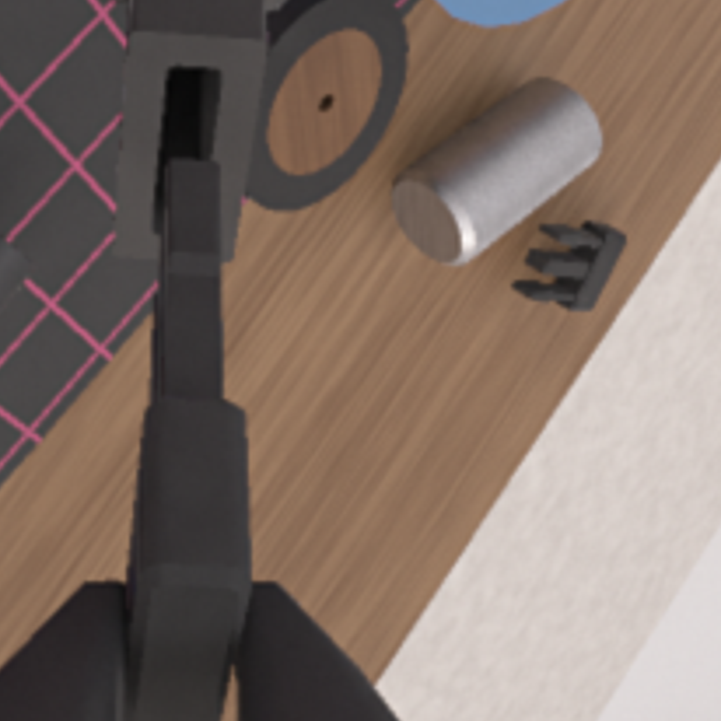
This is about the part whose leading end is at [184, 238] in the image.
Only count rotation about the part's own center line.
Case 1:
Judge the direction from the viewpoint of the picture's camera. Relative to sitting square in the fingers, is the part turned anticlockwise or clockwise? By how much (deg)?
clockwise, 4°
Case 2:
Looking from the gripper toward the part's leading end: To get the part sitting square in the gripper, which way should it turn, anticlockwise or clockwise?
anticlockwise
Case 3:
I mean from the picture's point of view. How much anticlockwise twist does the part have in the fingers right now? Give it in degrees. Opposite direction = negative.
-4
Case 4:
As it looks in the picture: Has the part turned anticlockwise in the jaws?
no
